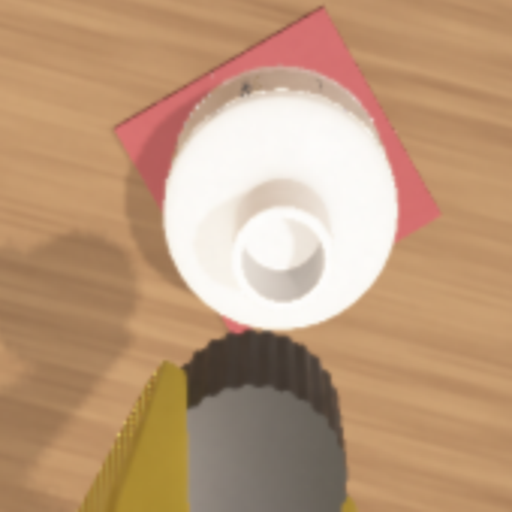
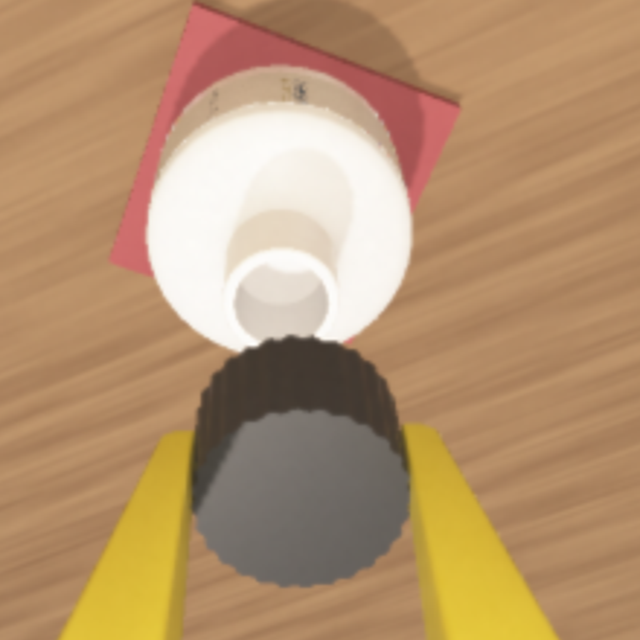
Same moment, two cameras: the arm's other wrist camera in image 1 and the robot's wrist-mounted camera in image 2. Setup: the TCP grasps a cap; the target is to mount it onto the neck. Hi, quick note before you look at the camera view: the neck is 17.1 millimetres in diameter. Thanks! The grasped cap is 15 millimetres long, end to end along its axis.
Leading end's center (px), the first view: (253, 417)
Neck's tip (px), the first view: (283, 260)
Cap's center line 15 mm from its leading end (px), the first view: (251, 480)
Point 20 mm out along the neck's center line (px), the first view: (286, 312)
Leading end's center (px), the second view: (296, 423)
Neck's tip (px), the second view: (281, 304)
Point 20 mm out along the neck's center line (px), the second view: (283, 372)
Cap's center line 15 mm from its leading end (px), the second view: (301, 500)
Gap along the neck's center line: 43 mm
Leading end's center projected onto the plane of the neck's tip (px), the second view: (289, 265)
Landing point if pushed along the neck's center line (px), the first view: (254, 284)

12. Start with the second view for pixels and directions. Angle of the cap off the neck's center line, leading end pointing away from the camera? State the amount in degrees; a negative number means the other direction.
0

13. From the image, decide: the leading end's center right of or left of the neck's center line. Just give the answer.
Right

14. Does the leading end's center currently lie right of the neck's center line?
Yes

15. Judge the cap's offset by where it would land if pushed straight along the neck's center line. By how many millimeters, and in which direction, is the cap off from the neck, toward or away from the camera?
6 mm toward the camera
